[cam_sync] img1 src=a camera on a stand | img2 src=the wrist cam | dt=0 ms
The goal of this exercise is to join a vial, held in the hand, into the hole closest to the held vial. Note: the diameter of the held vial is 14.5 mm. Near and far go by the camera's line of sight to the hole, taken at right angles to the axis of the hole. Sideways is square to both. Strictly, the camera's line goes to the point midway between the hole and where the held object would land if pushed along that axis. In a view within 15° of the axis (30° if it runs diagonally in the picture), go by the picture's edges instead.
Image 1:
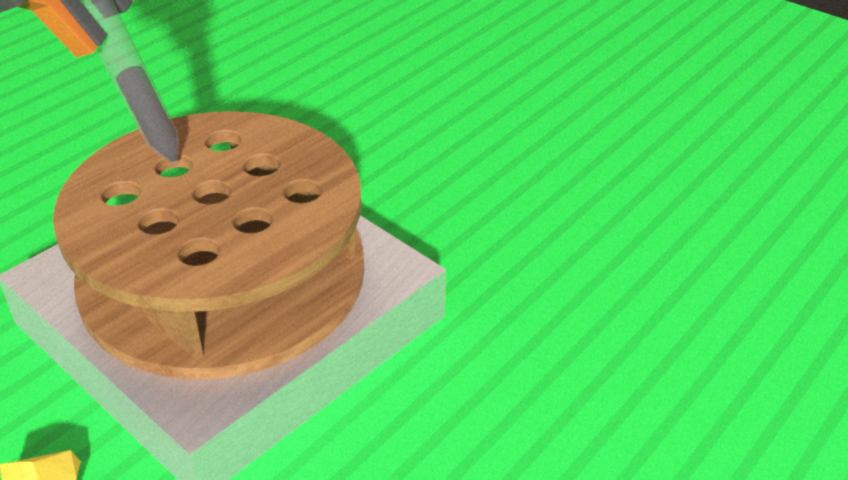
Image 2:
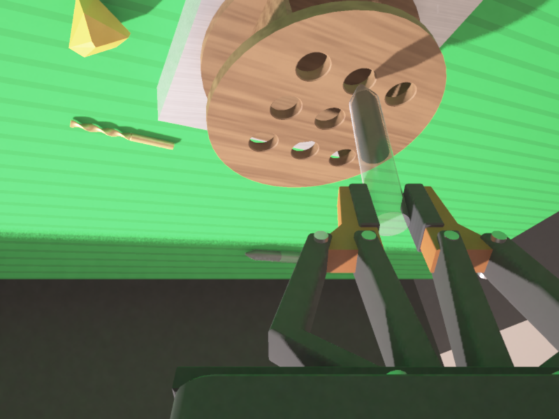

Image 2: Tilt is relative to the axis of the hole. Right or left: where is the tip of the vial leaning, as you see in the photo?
right
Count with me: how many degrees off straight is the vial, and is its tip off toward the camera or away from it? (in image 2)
12 degrees, away from the camera.
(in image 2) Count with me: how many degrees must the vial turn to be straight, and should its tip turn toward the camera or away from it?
12 degrees, toward the camera.
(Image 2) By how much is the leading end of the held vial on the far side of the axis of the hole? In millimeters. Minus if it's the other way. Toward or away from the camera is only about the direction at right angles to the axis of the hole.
1
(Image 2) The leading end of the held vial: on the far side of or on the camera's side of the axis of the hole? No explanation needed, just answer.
far side
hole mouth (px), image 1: (173, 165)
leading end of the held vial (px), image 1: (174, 160)
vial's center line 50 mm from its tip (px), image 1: (129, 73)
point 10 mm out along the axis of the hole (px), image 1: (170, 147)
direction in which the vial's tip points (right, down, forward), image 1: [0.19, 0.66, 0.72]
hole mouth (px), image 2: (359, 81)
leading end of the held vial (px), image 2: (360, 87)
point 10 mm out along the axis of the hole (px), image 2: (365, 95)
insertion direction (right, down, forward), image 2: [-0.17, -0.85, 0.50]
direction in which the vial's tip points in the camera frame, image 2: [0.00, -0.77, 0.64]
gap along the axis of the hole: 3 mm
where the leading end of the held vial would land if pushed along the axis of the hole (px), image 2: (359, 83)
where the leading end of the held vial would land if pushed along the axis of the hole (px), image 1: (175, 166)
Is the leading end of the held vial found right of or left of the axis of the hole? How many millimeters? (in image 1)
right, 1 mm
